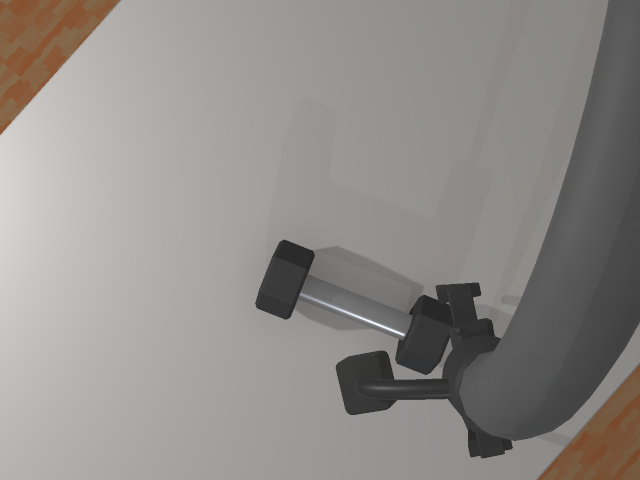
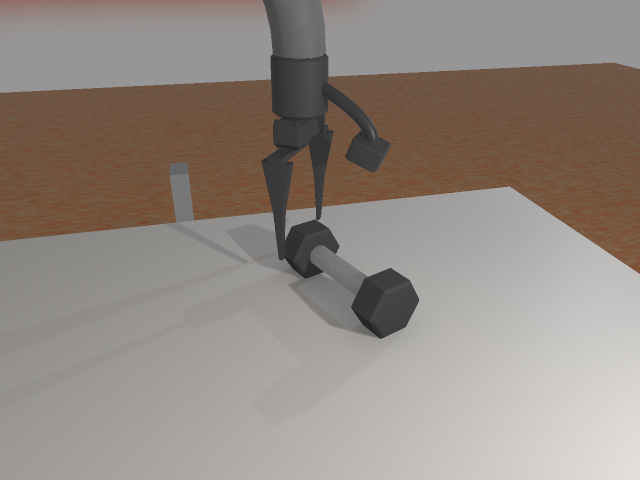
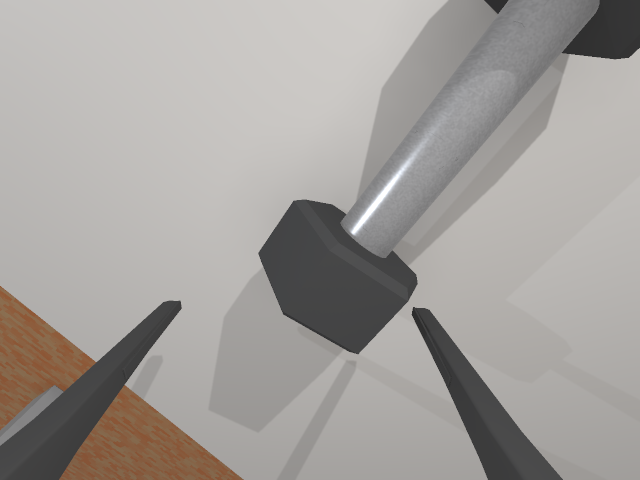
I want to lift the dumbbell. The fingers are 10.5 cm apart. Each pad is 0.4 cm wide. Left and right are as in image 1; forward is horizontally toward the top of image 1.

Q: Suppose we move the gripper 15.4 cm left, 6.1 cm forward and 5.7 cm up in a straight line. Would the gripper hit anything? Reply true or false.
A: false
